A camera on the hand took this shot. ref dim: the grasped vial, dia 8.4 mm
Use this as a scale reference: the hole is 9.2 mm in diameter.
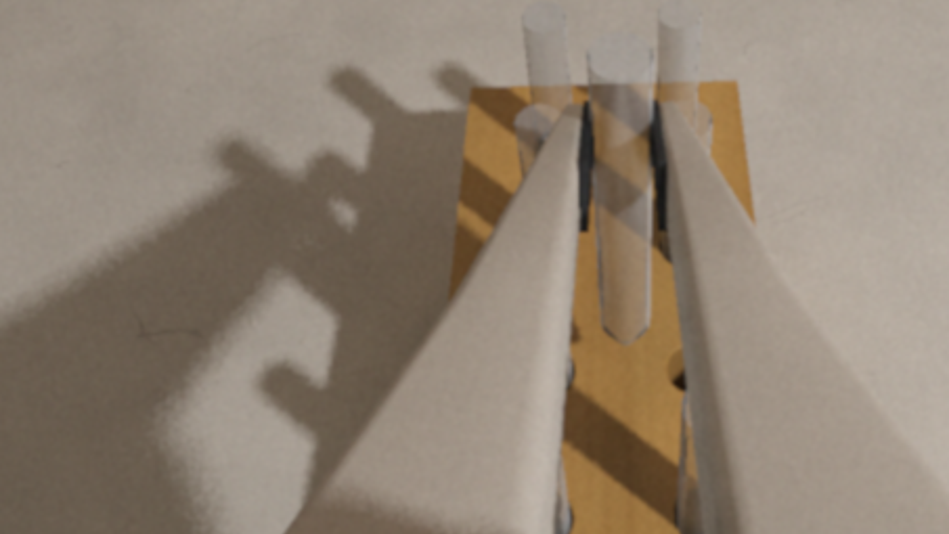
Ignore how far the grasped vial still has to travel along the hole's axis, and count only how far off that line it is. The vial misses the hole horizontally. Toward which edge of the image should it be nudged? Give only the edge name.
right

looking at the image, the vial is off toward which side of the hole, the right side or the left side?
the left side

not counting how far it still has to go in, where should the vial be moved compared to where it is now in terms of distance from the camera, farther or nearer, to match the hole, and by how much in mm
farther, 2 mm
